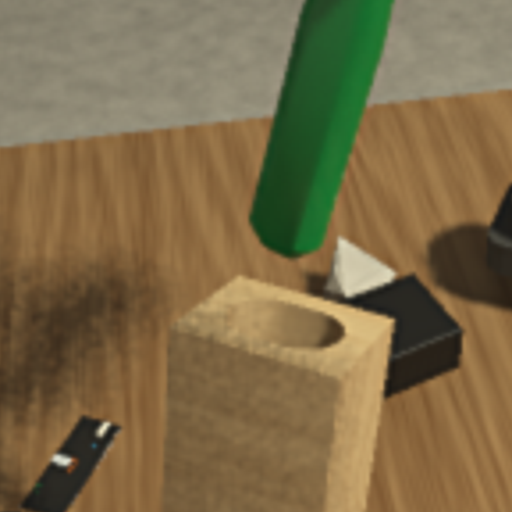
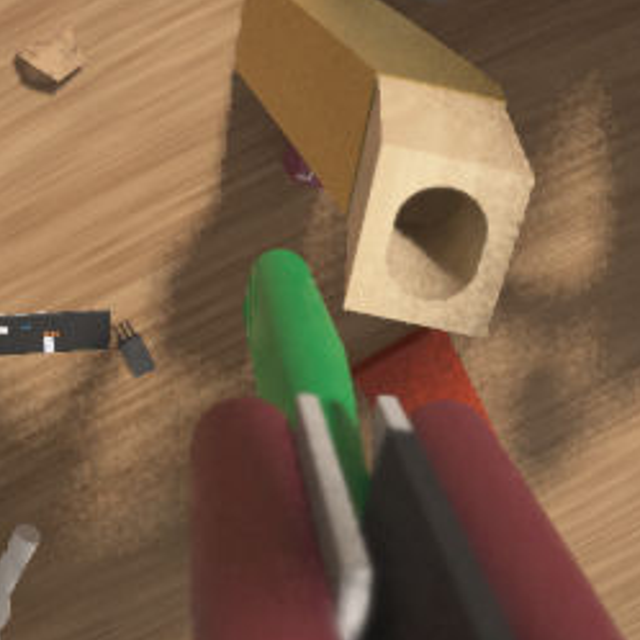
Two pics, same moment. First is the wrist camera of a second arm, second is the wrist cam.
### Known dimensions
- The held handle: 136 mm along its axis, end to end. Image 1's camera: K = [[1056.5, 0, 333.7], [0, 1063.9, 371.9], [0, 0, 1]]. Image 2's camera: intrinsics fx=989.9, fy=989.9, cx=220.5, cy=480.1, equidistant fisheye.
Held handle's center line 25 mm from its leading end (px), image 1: (310, 141)
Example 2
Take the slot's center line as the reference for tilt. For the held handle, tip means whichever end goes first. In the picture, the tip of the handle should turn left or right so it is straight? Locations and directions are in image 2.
right
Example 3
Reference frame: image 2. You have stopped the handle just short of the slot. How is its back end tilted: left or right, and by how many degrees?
Right, 10°
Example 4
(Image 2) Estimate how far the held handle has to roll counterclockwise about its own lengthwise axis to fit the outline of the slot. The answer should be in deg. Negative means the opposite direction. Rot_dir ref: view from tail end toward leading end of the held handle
2
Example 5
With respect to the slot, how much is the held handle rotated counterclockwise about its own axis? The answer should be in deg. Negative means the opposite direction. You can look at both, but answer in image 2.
-2
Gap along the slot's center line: 3 mm
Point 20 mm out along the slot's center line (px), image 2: (443, 296)
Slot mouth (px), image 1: (285, 323)
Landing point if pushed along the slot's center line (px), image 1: (280, 257)
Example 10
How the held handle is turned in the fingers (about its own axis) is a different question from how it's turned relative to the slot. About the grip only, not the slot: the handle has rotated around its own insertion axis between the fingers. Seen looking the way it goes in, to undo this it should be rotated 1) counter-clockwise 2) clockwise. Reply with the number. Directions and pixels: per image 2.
1
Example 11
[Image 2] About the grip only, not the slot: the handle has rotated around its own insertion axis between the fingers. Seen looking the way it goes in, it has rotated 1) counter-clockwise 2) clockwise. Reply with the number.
2
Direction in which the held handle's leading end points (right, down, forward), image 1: [-0.26, 0.73, 0.64]
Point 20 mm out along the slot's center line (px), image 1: (295, 220)
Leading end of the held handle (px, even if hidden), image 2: (274, 287)
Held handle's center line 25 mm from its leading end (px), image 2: (287, 330)
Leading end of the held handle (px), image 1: (281, 245)
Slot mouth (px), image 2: (436, 245)
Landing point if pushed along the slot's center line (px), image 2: (275, 280)
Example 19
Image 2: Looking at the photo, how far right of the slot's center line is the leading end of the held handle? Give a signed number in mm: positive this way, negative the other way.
-29
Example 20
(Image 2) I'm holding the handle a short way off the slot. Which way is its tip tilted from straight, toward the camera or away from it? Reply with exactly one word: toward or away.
away
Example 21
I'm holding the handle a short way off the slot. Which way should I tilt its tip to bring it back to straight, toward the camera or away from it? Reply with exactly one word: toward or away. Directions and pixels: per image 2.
toward
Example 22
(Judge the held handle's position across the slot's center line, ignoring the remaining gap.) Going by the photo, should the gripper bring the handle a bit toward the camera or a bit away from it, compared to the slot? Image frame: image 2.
A bit toward the camera, 9 mm.
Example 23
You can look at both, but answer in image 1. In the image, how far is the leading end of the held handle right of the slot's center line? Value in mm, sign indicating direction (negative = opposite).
-2
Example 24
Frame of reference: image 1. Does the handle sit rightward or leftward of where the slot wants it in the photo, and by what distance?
Leftward, 2 mm
